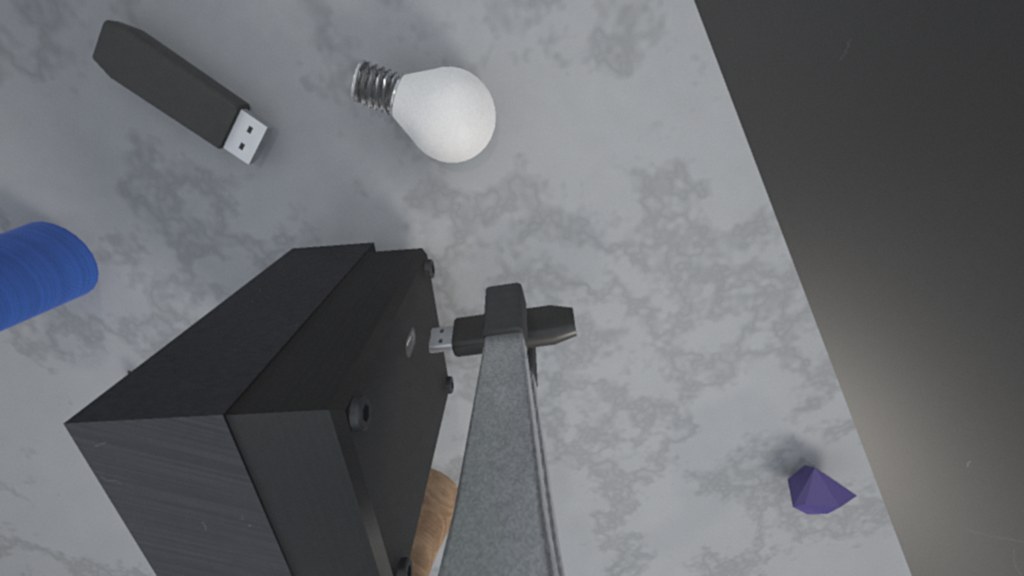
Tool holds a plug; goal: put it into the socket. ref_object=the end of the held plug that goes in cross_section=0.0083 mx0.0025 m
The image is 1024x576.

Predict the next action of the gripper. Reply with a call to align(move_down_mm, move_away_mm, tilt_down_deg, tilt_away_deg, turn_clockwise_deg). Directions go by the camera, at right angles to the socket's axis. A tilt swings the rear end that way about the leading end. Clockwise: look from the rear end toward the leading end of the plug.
align(0.1, -0.9, 4, 5, 18)
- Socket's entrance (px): [410, 342]
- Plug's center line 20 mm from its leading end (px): [501, 331]
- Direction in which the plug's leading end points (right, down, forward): [-0.98, 0.14, 0.13]
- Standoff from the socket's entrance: 5.5 mm
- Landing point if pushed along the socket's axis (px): [411, 341]
